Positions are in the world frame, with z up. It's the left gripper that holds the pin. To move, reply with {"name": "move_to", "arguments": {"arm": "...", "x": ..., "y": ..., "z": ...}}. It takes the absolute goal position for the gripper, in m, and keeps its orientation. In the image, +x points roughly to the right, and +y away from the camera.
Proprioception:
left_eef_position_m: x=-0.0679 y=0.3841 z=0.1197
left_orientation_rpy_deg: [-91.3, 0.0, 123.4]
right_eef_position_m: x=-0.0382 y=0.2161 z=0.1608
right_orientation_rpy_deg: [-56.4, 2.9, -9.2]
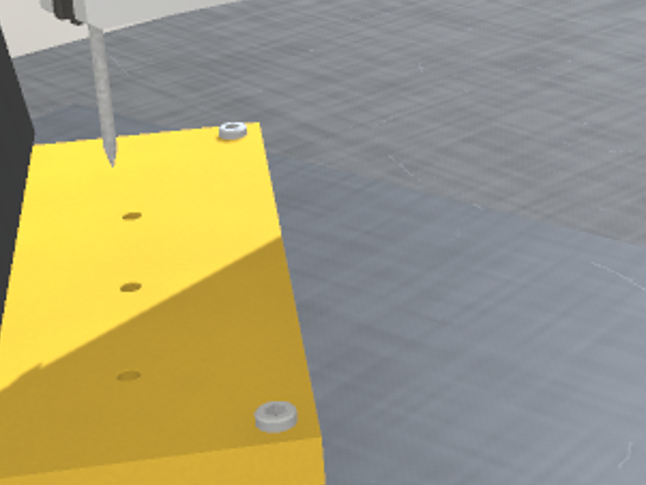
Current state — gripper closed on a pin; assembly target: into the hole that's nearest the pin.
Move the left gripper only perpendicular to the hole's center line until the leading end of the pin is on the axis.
{"name": "move_to", "arguments": {"arm": "left", "x": -0.0675, "y": 0.3837, "z": 0.1197}}
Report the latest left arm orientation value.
[-91.3, 0.0, 123.4]
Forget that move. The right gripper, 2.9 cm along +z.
{"name": "move_to", "arguments": {"arm": "right", "x": -0.0382, "y": 0.2161, "z": 0.1898}}
